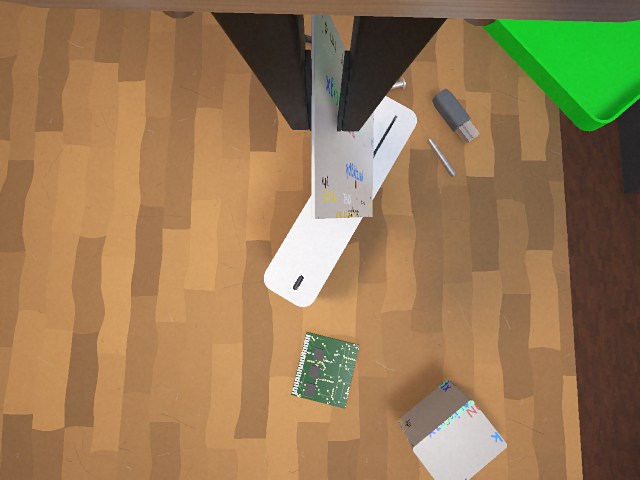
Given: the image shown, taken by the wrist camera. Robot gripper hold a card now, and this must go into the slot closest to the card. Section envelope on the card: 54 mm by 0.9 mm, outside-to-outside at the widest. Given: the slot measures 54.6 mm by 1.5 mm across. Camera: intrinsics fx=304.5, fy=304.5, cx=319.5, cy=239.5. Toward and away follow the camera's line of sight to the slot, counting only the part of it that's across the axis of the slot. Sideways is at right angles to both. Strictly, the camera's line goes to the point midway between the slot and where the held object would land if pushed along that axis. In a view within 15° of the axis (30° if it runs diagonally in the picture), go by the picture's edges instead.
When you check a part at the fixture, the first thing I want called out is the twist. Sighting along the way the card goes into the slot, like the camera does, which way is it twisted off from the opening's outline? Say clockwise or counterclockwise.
counterclockwise
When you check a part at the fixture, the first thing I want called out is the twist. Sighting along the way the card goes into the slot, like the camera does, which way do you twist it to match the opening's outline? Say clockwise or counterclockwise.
clockwise
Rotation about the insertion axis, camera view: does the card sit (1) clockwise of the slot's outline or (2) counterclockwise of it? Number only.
2
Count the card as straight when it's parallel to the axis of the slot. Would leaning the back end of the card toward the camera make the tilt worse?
Yes
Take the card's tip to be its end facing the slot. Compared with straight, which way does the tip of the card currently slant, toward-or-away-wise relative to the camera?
Away from the camera
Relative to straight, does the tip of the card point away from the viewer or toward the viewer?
away
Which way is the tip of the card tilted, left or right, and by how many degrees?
Right, 13 degrees
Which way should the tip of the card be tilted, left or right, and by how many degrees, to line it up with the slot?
Left, 13 degrees
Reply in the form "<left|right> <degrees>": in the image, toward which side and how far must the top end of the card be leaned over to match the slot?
right 13
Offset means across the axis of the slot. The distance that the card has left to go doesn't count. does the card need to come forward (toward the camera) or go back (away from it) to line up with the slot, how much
back, 8.5 mm
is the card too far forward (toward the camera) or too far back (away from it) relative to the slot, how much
too far forward, 8.5 mm
